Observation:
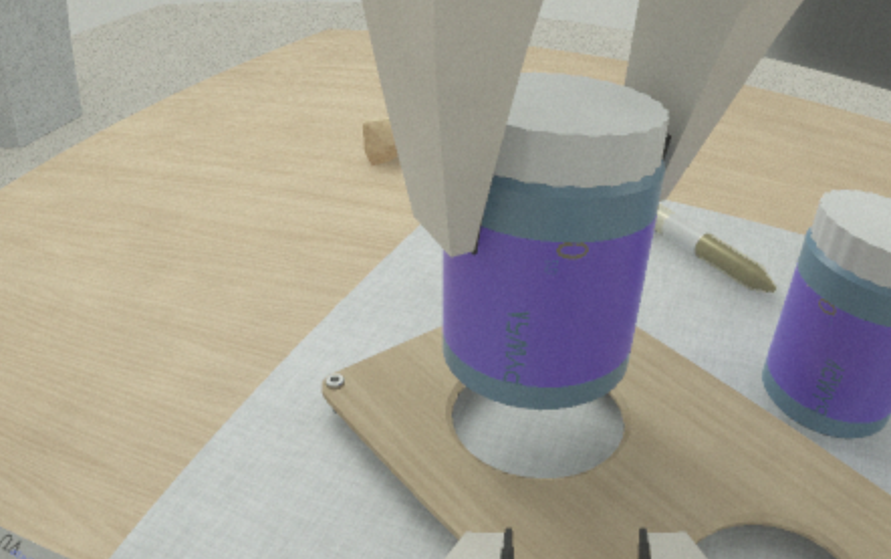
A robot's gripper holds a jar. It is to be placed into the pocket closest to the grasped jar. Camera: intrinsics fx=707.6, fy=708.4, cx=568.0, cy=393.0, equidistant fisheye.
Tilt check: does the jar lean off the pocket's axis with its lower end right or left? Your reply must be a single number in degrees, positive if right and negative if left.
0
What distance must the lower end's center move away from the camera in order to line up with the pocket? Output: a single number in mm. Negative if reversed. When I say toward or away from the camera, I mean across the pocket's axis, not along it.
2.6
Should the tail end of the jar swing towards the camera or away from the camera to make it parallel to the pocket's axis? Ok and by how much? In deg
0°
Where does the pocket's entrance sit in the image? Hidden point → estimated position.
x=539, y=411
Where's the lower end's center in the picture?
x=535, y=352
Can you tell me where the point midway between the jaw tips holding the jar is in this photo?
x=548, y=211
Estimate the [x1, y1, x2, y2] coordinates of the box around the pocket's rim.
[451, 358, 624, 474]
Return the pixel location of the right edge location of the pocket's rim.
x=625, y=419
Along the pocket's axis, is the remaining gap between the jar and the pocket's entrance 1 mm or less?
no
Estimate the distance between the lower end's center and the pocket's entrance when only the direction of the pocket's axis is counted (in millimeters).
24.9 mm
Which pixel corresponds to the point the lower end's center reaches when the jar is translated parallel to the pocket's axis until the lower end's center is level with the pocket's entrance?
x=529, y=415
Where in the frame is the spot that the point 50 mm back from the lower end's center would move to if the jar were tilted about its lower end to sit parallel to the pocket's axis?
x=551, y=197
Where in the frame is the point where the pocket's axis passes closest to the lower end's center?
x=545, y=348
